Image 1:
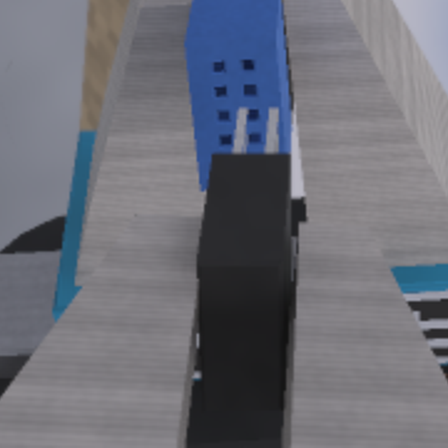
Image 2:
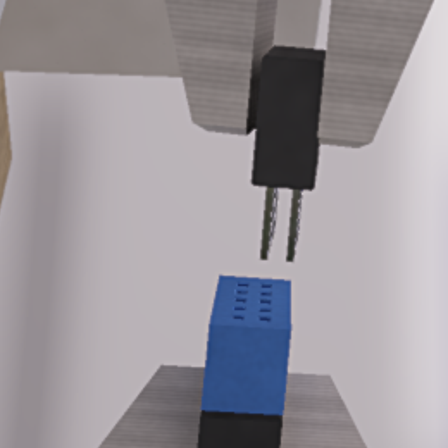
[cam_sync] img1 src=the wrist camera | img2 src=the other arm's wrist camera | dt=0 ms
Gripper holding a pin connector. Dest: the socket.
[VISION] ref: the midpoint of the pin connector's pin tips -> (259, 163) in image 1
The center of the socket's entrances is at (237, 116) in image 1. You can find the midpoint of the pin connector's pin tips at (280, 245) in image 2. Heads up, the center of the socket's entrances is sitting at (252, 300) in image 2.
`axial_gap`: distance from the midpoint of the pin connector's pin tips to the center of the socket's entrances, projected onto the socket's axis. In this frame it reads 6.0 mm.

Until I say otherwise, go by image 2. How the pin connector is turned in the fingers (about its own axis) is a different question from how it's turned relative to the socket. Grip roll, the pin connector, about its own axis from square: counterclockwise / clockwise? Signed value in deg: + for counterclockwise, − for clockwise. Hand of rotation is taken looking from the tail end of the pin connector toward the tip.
5

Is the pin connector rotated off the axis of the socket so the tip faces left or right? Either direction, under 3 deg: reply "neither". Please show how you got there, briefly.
Tip at (280, 245)
10 mm back along its center line: (289, 148)
If it were straight, that would be at (289, 149)
The difference has a component of 0.7 px left
At about 9.87 px/mm, that's 0.7 / 9.87 = 0.1 mm
Its tail end leans asin(0.1 / 10) = 1° that way, so its tip points right
Answer: neither

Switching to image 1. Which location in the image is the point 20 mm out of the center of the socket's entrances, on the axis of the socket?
(218, 278)

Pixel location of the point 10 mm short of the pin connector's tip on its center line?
(251, 245)

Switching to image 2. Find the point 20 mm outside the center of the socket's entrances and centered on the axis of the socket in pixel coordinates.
(271, 107)

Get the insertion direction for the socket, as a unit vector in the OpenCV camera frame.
[-0.10, 0.99, 0.05]

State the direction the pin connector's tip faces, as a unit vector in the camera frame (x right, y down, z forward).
[-0.09, 0.99, 0.04]

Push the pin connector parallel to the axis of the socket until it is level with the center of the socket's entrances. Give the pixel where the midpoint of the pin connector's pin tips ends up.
(274, 303)

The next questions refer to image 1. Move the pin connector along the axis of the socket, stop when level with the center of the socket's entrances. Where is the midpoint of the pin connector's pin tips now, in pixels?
(263, 119)
